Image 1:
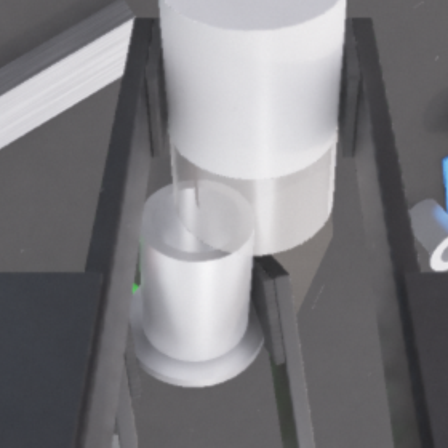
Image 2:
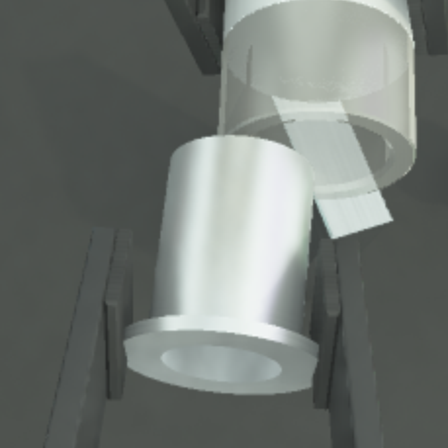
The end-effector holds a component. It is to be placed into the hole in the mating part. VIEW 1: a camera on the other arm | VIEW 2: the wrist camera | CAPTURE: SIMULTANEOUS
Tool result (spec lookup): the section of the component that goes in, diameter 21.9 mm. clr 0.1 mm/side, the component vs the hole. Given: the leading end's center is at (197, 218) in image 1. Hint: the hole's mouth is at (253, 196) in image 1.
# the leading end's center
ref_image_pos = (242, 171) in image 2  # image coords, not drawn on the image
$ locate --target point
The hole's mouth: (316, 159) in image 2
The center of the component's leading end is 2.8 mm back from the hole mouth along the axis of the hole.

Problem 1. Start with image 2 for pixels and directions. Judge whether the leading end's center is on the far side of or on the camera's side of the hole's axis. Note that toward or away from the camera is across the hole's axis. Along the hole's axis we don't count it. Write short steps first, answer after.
Image 2: leading end at (242, 171), hole at (316, 159)
Image 1: leading end at (197, 218), hole at (253, 196)
Let g be the gap along the axis, d the offset away from image 2's camera, and s the offset to the right in image 2
s ≈ -11.1 mm
In image 2 it looks 1.9 mm out along the axis: 0.89 g + 0.46 d + 0.02 s = 1.9
In image 1 it looks 4.2 mm out along the axis: 0.71 g - 0.69 d - 0.15 s = 4.2
Solving: g = 2.8 mm, d = -0.8 mm
Answer: Camera's side

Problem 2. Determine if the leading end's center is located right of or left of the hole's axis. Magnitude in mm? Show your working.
Leading end at (242, 171), hole at (316, 159)
Gap along the axis ≈ 2.8 mm
Pushed straight in, it lands at (243, 154)
Its miss has a component of 73.1 px left
Scale that way ≈ 6.59 px/mm
Offset = 73.1 / 6.59 = 11.1 mm
Answer: 11.1 mm left

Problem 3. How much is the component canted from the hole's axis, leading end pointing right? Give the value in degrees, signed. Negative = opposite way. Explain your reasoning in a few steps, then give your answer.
Leading end at (242, 171)
30 mm back along its center line: (221, 361)
If it were straight, that would be at (234, 362)
The difference has a component of 12.5 px left
At about 7.11 px/mm, that's 12.5 / 7.11 = 1.8 mm
Its tail end leans asin(1.8 / 30) = 3° that way, so its leading end points right
Answer: 3

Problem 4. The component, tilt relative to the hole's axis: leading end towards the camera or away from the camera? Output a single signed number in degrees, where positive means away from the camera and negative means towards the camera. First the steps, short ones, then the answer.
If it were straight, the component would be seen about 64° from end-on
It's seen about 63° from end-on
Its tail end leans 64 - 63 = 1° towards the camera, so its leading end points away from the camera
Answer: 1
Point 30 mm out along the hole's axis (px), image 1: (253, 299)
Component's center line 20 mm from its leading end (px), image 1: (195, 290)
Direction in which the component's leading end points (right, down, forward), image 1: [0.05, -0.83, -0.55]
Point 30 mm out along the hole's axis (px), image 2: (313, 348)
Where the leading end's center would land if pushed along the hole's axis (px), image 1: (196, 208)

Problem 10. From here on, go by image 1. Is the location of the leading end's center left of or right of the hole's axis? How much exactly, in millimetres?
10.8 mm left

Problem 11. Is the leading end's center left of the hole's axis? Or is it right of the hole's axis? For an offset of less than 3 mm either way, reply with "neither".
Left
